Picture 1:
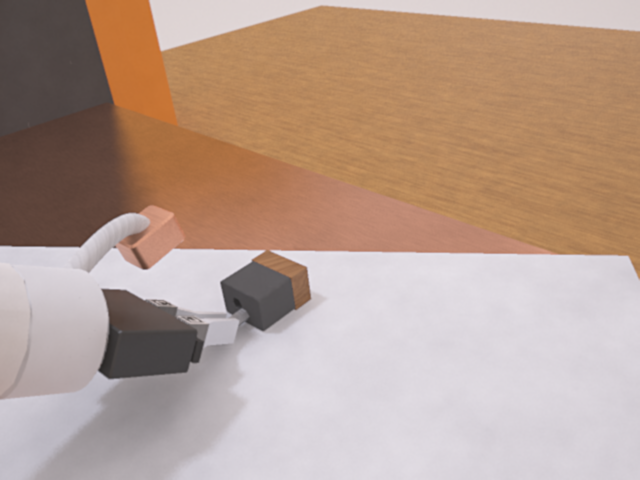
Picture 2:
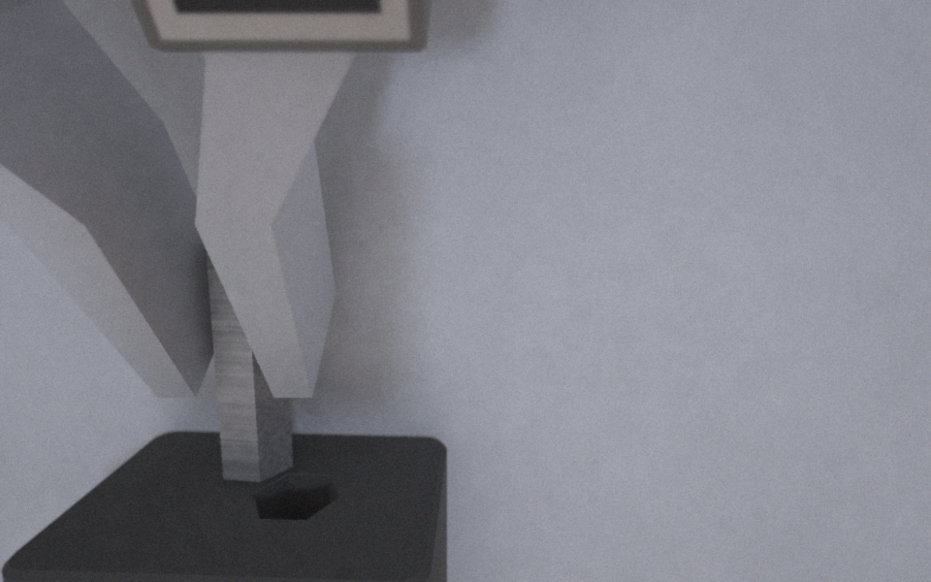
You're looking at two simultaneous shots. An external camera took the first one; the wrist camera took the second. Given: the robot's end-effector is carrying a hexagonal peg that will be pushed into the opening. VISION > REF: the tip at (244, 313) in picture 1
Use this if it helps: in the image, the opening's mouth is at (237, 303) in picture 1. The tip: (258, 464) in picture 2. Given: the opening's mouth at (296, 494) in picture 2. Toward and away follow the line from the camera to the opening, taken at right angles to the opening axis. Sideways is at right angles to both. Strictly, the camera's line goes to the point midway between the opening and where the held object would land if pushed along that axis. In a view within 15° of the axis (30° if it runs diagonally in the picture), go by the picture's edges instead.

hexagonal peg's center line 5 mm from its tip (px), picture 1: (240, 317)
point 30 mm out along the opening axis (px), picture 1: (207, 323)
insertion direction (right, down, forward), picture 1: [0.67, -0.44, 0.60]
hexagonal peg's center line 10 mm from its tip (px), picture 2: (253, 396)
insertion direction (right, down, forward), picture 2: [-0.01, 0.97, 0.22]
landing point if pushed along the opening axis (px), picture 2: (258, 466)
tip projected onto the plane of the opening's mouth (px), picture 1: (245, 313)
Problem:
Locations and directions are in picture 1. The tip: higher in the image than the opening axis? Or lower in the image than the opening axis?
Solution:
lower
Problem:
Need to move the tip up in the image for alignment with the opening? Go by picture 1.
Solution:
yes
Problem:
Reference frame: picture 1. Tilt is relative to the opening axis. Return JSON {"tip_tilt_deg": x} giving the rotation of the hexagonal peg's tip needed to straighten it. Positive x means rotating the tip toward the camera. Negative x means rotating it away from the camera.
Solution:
{"tip_tilt_deg": -2}
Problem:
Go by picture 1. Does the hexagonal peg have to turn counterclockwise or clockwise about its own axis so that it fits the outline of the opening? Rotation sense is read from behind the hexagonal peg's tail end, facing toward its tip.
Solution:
counterclockwise
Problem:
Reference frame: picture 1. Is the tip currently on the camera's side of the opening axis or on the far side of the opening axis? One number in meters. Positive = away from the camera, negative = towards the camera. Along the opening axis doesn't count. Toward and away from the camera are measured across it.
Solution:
-0.0014
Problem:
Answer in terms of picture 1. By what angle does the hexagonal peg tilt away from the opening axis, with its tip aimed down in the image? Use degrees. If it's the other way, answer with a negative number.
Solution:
-1
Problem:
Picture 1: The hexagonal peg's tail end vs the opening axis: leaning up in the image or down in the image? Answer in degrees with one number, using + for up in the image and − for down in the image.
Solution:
-1
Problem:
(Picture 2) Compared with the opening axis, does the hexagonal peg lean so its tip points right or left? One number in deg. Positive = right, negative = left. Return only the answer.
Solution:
-1
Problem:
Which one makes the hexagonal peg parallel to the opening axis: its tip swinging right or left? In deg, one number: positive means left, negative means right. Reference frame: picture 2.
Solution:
-1
